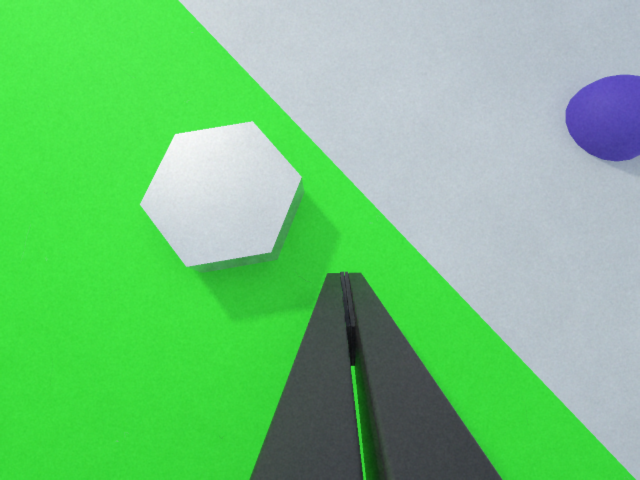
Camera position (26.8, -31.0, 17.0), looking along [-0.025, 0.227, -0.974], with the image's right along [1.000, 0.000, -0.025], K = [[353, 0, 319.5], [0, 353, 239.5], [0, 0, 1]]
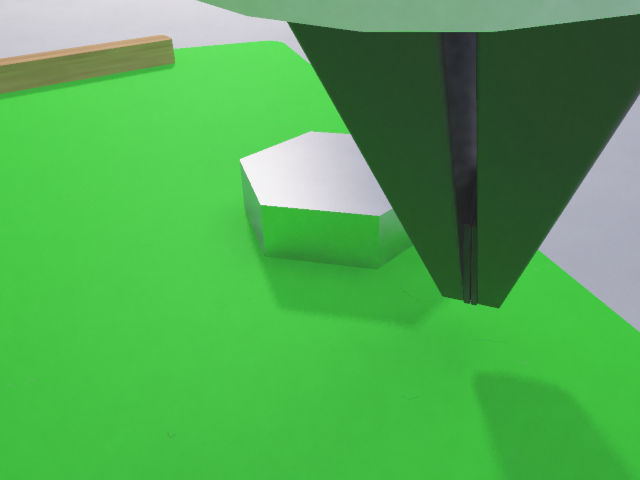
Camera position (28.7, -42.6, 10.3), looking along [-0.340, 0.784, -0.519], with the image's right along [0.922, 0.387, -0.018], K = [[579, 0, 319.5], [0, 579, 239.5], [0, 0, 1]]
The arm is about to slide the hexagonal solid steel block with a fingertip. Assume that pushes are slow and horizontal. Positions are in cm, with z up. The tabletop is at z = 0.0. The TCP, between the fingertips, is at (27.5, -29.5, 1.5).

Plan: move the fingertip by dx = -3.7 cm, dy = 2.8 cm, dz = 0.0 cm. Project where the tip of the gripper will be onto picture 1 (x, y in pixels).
(261, 226)

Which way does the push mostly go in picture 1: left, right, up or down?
left

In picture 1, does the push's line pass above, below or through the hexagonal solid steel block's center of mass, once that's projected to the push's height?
Through it

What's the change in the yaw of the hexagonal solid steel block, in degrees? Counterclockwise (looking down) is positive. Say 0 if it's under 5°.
0

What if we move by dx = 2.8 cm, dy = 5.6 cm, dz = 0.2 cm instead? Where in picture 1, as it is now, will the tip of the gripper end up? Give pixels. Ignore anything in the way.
(403, 165)

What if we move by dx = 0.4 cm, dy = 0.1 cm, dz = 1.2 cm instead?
(355, 282)

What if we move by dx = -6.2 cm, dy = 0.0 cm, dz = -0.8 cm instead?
(208, 289)

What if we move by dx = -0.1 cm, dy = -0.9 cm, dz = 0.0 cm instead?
(341, 309)

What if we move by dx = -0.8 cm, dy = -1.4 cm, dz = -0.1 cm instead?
(325, 319)
